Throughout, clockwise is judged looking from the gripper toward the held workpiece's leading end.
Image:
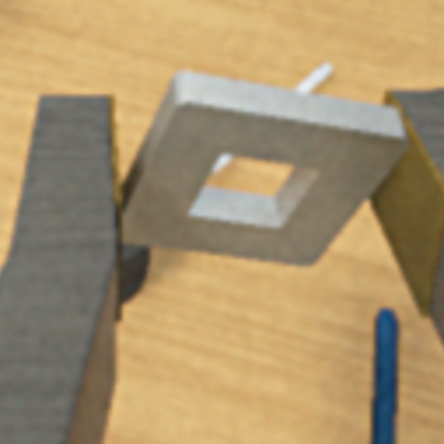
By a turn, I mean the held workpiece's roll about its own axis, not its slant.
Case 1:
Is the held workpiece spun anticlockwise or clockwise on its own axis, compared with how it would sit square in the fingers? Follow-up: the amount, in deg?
clockwise, 15.3 degrees
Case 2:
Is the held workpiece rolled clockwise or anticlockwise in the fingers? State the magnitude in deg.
clockwise, 15.3 degrees
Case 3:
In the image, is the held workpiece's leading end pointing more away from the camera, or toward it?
away
